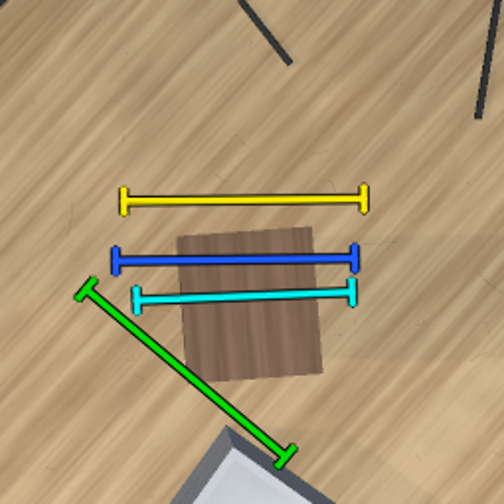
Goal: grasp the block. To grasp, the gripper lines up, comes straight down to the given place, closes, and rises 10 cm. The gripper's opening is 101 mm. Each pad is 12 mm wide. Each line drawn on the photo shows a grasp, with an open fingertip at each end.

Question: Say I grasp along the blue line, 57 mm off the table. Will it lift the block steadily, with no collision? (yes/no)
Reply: yes
